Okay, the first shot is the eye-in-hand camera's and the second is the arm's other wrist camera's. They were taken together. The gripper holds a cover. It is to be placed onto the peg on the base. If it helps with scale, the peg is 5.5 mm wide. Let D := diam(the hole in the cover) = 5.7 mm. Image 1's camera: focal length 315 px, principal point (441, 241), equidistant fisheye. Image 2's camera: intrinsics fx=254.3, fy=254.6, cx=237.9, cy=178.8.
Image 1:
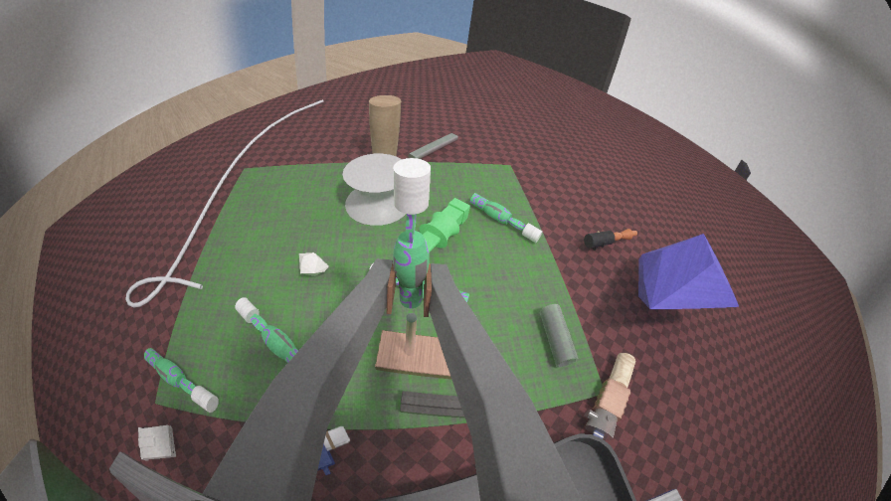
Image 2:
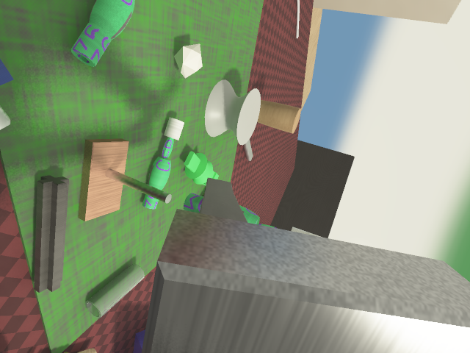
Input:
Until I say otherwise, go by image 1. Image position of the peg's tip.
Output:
(411, 317)

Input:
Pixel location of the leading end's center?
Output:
(411, 299)

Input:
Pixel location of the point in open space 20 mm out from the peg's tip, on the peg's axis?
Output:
(412, 296)

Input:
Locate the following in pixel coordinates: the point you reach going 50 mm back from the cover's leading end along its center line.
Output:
(411, 220)

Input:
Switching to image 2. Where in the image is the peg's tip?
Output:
(168, 198)

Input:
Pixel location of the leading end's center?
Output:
(188, 202)

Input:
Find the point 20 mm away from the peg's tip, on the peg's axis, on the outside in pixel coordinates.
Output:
(198, 211)

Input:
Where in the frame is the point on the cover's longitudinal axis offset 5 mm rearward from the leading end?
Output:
(196, 204)

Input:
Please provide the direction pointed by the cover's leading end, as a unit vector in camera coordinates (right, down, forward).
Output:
[-0.92, -0.29, 0.28]

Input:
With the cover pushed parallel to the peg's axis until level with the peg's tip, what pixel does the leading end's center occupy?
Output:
(173, 195)

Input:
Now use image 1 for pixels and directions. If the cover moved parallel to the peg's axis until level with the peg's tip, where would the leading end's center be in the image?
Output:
(410, 310)

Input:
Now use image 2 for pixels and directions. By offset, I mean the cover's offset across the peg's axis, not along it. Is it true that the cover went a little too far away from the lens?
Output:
Yes

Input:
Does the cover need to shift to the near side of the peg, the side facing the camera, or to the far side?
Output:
near

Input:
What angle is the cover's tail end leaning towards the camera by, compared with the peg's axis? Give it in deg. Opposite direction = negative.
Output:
-1
